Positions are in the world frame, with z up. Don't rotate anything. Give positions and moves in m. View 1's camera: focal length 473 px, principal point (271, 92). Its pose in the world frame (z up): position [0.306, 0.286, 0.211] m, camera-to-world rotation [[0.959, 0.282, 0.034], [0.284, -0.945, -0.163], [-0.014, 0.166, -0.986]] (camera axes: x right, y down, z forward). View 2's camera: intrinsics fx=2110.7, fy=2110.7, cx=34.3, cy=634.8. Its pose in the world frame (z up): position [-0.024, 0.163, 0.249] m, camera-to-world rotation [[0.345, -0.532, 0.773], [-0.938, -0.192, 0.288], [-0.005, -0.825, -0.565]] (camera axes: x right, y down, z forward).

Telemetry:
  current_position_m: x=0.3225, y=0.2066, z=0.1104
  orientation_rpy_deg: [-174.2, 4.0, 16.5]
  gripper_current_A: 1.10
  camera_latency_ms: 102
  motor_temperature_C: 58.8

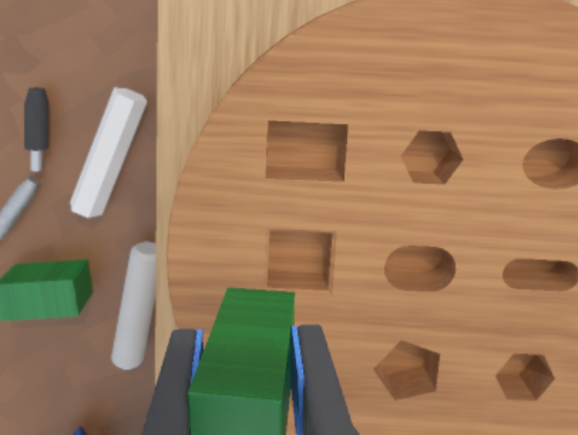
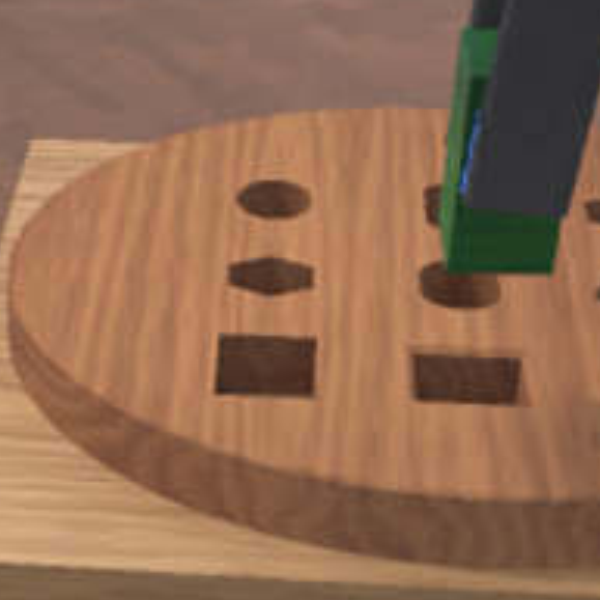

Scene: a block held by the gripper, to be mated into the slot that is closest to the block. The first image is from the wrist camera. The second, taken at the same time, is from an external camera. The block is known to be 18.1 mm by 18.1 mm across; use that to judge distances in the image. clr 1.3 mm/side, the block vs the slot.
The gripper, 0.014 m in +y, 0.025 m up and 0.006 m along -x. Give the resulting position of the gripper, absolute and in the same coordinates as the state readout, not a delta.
x=0.3165, y=0.2206, z=0.1354
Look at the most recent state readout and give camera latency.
102 ms
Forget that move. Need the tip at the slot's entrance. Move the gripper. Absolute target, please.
x=0.3338, y=0.2093, z=0.0798
